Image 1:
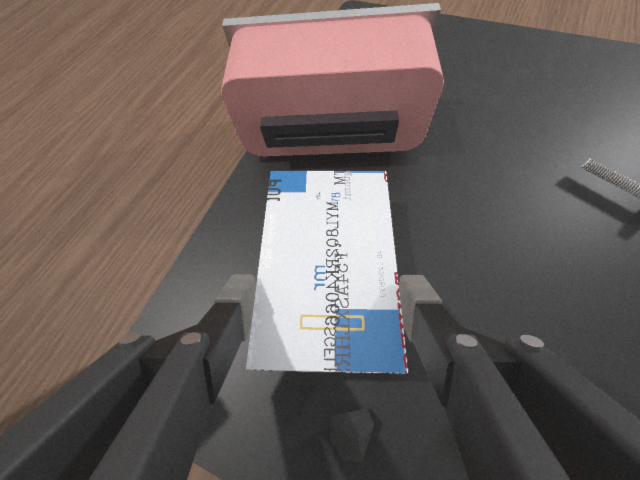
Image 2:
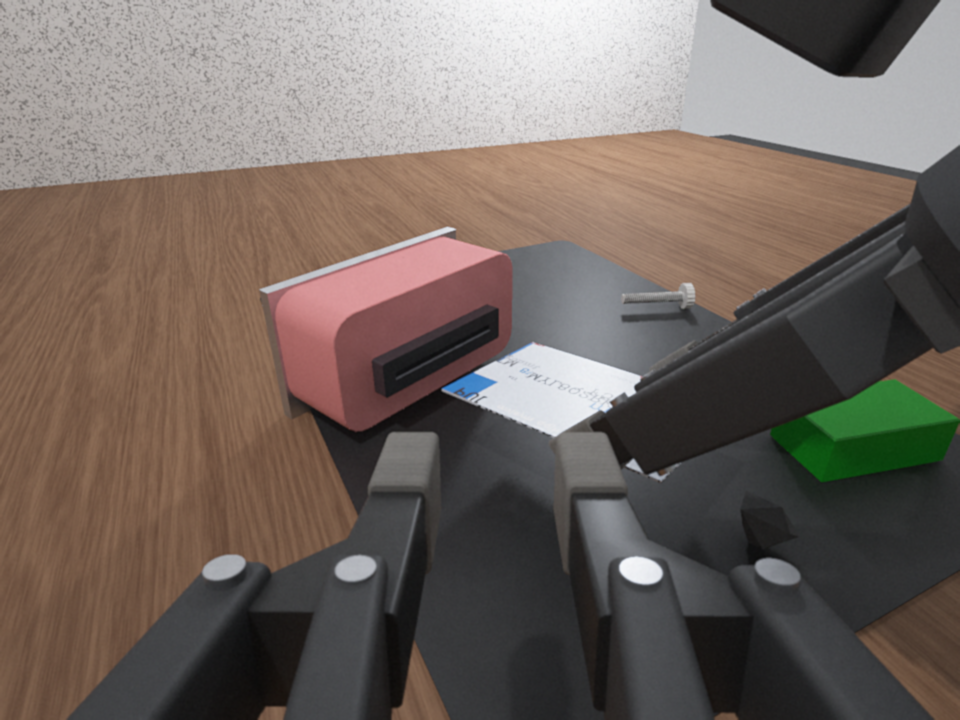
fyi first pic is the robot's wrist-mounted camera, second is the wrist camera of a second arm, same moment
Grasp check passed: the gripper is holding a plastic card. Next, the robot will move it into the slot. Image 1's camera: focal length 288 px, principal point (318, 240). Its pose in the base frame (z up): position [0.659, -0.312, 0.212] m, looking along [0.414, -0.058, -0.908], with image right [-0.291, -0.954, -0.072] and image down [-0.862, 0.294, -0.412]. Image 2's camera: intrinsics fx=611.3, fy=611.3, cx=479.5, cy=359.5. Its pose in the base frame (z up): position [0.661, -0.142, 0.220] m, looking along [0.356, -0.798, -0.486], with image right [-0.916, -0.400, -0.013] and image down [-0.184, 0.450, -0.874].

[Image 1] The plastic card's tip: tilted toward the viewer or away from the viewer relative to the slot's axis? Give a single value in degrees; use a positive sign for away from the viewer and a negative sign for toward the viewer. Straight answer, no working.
3
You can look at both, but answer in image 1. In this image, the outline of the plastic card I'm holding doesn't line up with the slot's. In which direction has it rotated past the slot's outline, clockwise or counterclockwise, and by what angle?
Clockwise, 3°.
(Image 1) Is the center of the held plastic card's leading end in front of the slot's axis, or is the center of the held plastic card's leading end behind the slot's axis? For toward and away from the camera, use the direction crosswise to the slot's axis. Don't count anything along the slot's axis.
In front
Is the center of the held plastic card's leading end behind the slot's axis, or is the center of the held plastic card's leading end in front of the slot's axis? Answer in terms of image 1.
In front
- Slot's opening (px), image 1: (329, 134)
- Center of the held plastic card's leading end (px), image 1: (328, 171)
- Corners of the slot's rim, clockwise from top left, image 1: (274, 135), (384, 130), (383, 134), (275, 138)
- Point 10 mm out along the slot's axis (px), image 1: (329, 150)
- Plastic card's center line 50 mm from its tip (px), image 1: (327, 270)
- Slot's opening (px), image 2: (446, 349)
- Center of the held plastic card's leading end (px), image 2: (490, 364)
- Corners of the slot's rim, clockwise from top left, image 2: (396, 372), (489, 324), (489, 329), (396, 378)
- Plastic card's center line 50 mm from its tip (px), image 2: (600, 404)
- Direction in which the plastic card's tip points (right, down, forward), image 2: [-0.75, -0.27, 0.61]
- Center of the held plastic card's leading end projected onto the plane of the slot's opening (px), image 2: (445, 346)
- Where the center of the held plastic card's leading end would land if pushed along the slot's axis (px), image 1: (328, 131)
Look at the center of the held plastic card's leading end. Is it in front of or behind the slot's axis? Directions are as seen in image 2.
In front
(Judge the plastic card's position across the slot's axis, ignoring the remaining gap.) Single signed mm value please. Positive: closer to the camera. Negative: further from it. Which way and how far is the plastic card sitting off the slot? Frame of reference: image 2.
1.5
